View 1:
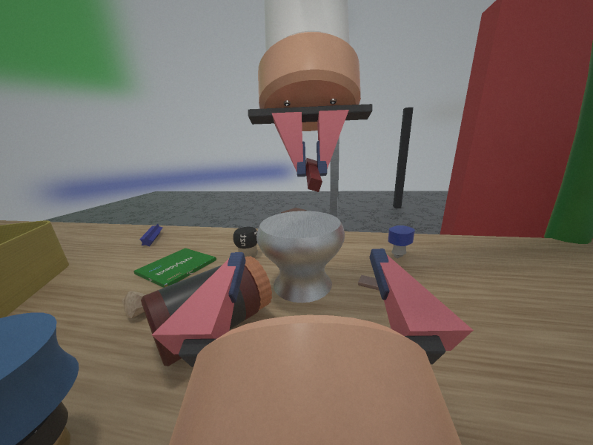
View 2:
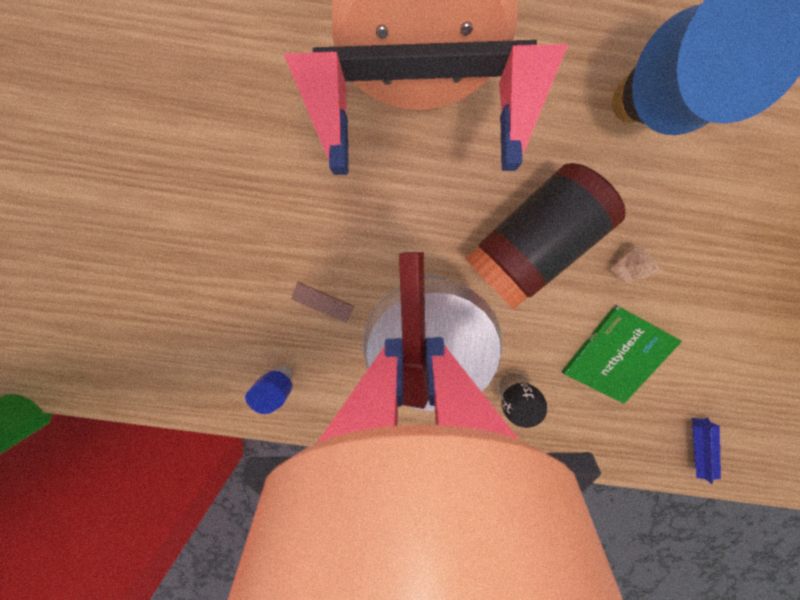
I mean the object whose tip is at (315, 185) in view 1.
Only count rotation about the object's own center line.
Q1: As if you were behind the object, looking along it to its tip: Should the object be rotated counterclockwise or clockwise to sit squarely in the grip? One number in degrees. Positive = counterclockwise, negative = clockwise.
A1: -19
